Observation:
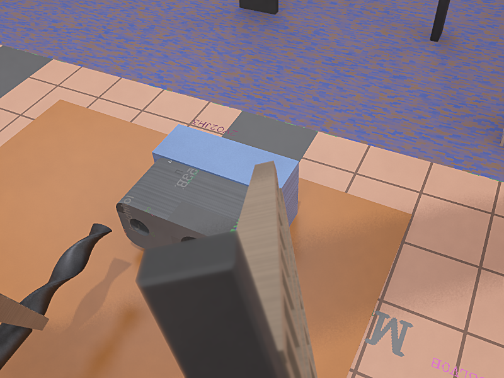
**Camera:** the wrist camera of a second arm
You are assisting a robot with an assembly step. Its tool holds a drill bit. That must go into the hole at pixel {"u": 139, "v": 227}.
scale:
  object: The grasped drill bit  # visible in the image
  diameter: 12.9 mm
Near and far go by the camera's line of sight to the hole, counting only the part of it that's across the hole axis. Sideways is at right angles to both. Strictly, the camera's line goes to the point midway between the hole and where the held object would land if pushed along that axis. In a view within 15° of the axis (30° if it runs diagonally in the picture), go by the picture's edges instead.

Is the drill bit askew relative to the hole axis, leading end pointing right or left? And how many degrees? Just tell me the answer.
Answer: Left, 2°
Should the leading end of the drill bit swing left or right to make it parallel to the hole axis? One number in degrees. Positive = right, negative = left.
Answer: +2
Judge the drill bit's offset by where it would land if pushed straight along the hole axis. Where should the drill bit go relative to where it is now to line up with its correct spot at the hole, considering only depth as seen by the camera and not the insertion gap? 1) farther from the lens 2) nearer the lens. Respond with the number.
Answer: 1
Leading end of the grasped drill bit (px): (102, 227)
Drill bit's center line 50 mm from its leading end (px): (39, 301)
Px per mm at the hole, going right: 1.8
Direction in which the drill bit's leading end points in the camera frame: [0.41, -0.65, 0.64]
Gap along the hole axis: 1.7 cm
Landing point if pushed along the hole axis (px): (122, 205)
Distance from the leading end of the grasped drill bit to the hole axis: 1.7 cm
